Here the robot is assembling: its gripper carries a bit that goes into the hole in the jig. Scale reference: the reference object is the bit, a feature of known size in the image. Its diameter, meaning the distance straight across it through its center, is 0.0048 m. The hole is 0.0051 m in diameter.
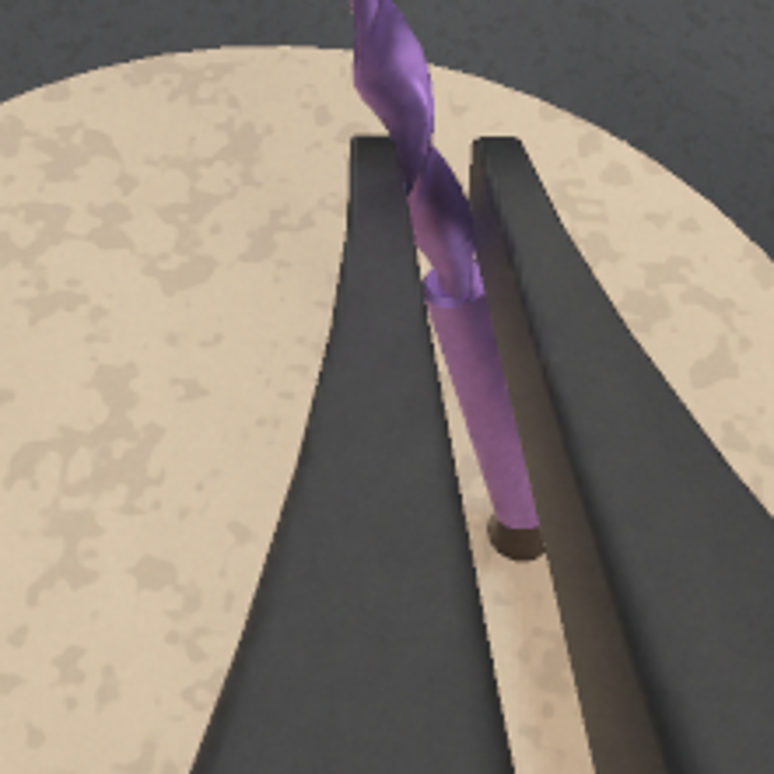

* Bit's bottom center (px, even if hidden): [525, 507]
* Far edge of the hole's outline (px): [526, 505]
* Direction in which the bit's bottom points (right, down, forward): [0.29, 0.79, 0.55]
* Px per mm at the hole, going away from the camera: 11.3
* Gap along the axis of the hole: 3.9 mm
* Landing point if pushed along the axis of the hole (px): [519, 531]

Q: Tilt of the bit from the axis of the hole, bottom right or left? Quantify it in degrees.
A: 20 degrees right

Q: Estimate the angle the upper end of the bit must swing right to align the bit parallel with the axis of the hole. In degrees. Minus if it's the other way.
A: +20

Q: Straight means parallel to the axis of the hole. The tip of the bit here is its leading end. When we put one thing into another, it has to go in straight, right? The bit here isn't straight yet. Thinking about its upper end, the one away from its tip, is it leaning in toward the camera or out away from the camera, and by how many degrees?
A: Out away from the camera, 4 degrees.

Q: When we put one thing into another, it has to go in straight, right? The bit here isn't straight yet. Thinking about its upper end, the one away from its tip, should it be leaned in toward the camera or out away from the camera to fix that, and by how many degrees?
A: In toward the camera, 4 degrees.
